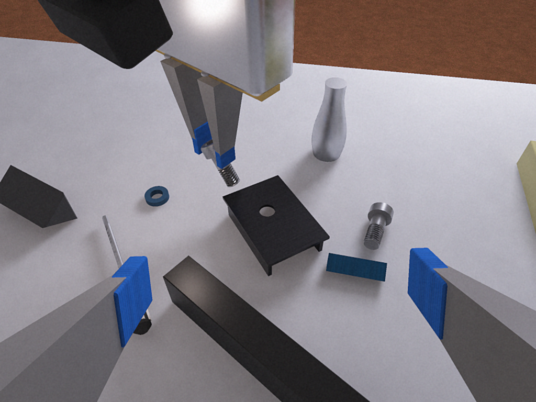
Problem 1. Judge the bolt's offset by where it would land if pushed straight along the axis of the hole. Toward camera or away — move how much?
25.7 mm toward the camera.
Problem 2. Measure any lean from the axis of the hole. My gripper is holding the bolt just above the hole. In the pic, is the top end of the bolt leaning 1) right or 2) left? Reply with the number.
2
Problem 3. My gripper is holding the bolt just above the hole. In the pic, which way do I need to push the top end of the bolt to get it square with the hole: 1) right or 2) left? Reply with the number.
1
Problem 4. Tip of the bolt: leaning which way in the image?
Right
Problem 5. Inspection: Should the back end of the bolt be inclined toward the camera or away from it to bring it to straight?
The back end should be inclined 21.3° toward the camera.
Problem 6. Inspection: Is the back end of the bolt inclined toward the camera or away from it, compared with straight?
The back end is inclined 21.3° away from the camera.
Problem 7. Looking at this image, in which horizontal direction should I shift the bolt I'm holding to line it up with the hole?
To the right.
